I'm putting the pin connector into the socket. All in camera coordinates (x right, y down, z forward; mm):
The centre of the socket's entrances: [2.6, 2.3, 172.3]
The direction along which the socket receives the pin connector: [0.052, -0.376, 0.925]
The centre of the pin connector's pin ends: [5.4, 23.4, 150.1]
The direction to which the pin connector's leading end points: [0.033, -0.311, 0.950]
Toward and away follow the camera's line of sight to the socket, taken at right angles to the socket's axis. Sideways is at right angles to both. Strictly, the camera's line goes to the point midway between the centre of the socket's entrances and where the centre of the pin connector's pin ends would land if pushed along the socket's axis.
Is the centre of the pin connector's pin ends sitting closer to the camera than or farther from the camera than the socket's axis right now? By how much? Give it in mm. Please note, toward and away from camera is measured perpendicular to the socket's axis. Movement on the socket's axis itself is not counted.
farther, 11 mm

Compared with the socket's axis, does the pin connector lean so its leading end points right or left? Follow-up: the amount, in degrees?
left, 1°

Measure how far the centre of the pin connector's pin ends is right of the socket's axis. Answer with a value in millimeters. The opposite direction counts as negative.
5
